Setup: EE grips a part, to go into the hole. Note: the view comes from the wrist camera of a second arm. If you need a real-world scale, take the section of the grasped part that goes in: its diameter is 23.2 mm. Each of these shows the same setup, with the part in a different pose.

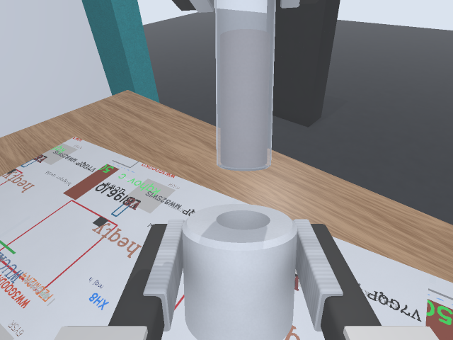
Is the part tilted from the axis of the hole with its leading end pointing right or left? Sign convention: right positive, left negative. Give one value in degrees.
0

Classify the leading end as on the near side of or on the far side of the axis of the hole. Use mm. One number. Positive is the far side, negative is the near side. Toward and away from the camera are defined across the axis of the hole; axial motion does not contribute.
0.0

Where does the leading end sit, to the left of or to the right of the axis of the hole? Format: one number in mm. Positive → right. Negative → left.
0.0

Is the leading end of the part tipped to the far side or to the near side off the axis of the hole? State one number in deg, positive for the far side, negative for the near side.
0
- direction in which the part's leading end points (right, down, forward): [0.00, 0.98, 0.19]

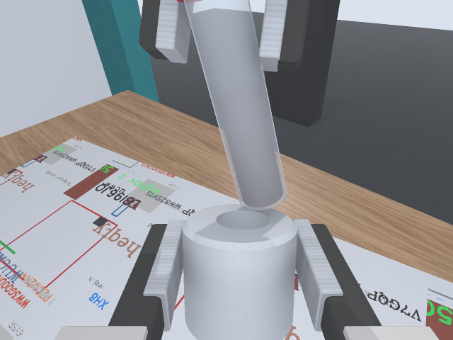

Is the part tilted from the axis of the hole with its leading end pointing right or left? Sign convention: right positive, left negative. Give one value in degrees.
+13

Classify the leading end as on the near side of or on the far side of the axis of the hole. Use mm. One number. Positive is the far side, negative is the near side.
+13.3

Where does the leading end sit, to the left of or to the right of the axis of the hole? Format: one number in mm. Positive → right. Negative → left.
+9.2

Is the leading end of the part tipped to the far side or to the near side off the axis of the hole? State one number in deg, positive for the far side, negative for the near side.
+14
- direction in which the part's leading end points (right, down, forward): [0.25, 0.89, 0.39]

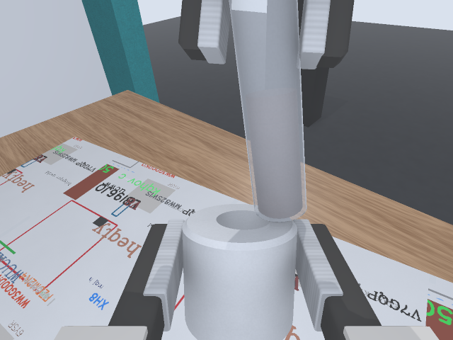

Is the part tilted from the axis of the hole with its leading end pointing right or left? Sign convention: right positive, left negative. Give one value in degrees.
+7

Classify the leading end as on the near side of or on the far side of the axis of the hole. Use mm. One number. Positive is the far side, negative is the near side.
+5.1

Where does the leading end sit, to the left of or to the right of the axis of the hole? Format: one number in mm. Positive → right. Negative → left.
+16.4

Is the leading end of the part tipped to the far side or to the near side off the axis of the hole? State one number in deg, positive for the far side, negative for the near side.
+12
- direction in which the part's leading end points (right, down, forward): [0.14, 0.92, 0.37]

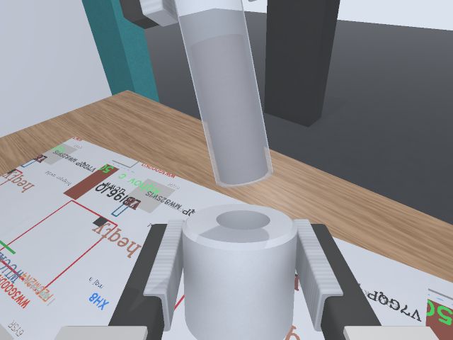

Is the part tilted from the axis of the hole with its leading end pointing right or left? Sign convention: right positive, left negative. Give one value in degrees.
+12

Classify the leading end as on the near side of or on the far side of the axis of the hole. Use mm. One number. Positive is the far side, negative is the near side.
-8.2

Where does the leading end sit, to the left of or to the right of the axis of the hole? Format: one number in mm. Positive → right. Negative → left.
+0.5

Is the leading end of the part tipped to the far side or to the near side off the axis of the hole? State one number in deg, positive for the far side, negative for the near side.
+3
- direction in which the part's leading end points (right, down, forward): [0.21, 0.95, 0.22]

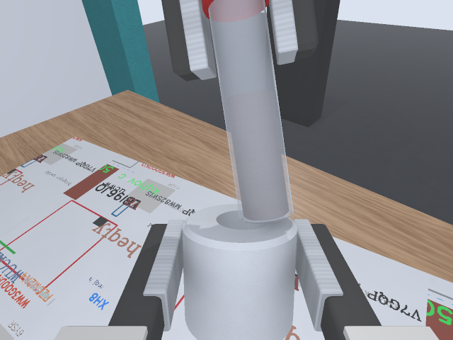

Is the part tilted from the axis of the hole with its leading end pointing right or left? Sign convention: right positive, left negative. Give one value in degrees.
+9

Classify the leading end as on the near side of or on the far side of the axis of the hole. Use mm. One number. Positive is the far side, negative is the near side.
-1.3

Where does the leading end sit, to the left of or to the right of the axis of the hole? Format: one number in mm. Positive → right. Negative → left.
+10.2

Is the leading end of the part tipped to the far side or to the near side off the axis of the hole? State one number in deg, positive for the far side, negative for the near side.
-5
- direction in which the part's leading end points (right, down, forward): [0.15, 0.99, 0.08]

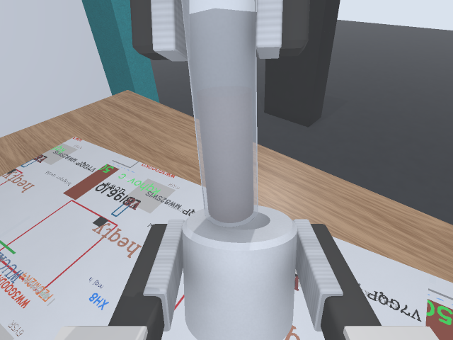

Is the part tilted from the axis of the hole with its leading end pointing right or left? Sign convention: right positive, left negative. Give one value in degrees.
+3

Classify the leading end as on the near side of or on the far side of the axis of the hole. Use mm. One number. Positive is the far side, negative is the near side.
-1.6

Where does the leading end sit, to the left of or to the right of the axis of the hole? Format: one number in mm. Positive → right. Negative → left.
-5.2

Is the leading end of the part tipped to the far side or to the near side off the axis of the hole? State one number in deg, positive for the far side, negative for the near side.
+15
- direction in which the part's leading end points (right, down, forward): [0.05, 0.90, 0.44]

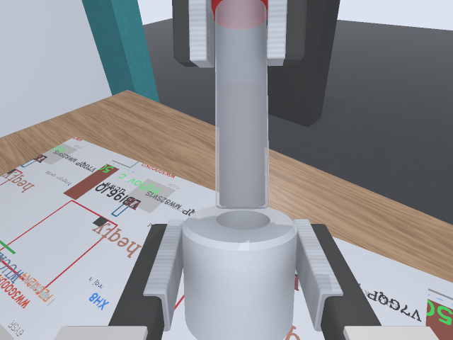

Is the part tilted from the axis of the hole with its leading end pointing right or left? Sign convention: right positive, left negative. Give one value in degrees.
+1

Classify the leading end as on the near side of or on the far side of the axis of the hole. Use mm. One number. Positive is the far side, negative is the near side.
-2.5

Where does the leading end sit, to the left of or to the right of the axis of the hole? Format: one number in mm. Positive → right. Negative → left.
-0.4

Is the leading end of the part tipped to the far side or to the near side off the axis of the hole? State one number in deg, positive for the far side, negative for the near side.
-15
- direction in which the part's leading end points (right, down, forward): [0.00, 1.00, -0.08]

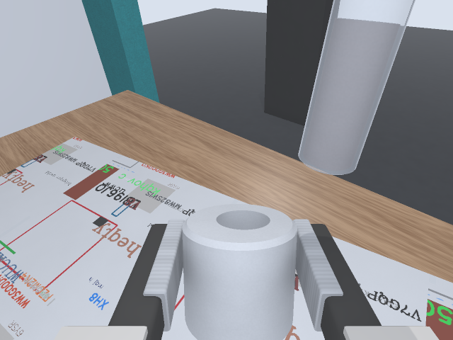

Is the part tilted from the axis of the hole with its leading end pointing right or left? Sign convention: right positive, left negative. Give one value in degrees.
-8

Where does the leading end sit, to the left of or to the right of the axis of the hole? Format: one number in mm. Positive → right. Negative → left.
+33.9

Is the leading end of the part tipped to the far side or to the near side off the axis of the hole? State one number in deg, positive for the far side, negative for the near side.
+18
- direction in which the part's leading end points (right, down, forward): [-0.08, 0.86, 0.50]
